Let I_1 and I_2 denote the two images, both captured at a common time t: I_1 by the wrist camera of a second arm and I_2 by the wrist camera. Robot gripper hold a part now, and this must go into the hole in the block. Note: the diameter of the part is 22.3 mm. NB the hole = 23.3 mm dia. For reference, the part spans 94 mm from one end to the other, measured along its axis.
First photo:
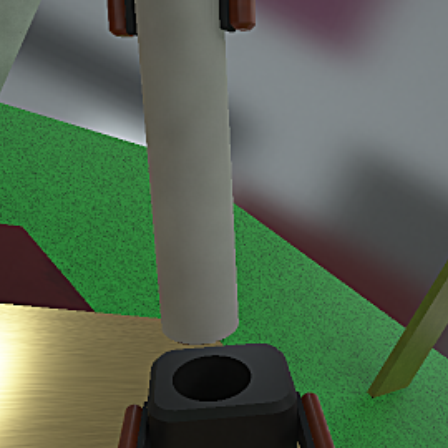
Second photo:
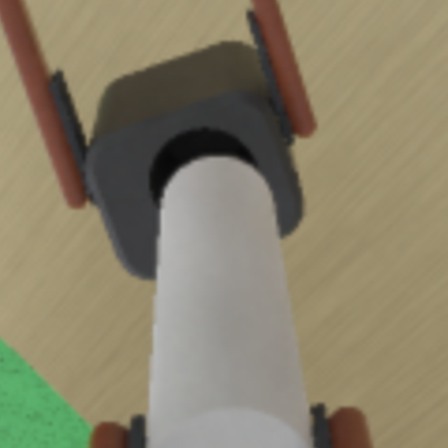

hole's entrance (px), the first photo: [211, 377]
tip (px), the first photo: [200, 326]
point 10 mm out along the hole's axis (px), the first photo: [209, 346]
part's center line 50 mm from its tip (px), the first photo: [189, 157]
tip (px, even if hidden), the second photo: [217, 208]
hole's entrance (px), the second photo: [204, 180]
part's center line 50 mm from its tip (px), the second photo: [223, 325]
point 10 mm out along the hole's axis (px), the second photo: [204, 197]
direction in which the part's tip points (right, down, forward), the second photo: [-0.04, -0.17, 0.98]
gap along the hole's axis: 16 mm
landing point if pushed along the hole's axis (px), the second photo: [216, 179]
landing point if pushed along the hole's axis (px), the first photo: [203, 376]
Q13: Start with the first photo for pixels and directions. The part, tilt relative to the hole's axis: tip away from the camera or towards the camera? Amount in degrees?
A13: 0 degrees
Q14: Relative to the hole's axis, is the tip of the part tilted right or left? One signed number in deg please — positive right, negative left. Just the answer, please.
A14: 0
